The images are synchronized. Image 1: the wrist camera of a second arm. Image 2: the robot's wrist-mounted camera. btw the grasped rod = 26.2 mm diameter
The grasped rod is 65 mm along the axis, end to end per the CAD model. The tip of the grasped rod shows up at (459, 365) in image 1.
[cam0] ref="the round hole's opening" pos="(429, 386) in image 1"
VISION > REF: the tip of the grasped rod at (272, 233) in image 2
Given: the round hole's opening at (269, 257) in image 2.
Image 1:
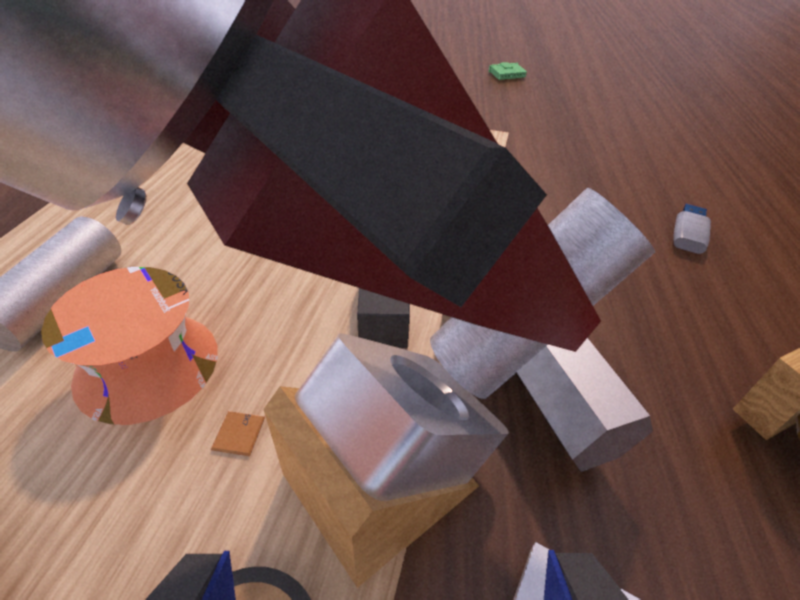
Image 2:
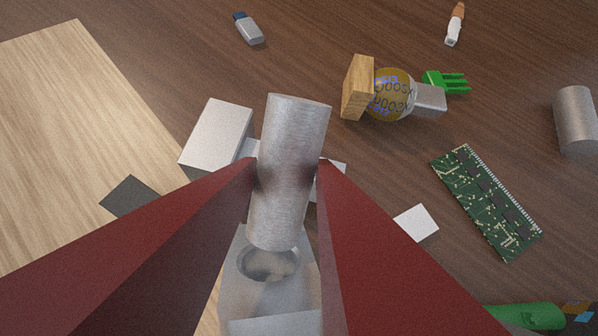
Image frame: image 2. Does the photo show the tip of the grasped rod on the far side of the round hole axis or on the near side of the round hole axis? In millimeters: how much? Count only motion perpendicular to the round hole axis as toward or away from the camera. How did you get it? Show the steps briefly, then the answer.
Image 2: tip at (272, 233), round hole at (269, 257)
Image 1: tip at (459, 365), round hole at (429, 386)
Let g be the gap along the axis, d the offset away from image 2's camera, and s the offset to the right in image 2
s ≈ 1.9 mm
In image 2 it looks 10.8 mm out along the axis: 0.78 g + 0.62 d - 0.01 s = 10.8
In image 1 it looks 11.0 mm out along the axis: 0.97 g + 0.23 d - 0.11 s = 11.0
Solving: g = 10.6 mm, d = 4.2 mm
Final answer: far side, 4.2 mm
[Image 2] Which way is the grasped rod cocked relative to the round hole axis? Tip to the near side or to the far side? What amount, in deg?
far side, 2°
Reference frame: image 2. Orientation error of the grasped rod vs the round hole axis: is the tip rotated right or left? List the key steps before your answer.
Tip at (272, 233)
50 mm back along its center line: (293, 134)
If it were straight, that would be at (270, 132)
The difference has a component of 22.5 px right
At about 2.37 px/mm, that's 22.5 / 2.37 = 9.5 mm
Its rear end leans asin(9.5 / 50) = 11° that way, so its tip points left
Final answer: left
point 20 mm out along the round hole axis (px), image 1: (467, 337)
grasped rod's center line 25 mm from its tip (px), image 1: (516, 313)
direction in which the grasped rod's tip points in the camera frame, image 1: [-0.68, 0.68, 0.28]
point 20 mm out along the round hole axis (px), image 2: (268, 221)
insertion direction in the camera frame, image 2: [-0.02, 0.95, 0.32]
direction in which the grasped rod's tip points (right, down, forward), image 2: [-0.21, 0.92, 0.32]
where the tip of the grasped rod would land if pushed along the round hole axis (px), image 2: (273, 252)
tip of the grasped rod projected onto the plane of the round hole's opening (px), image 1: (439, 391)
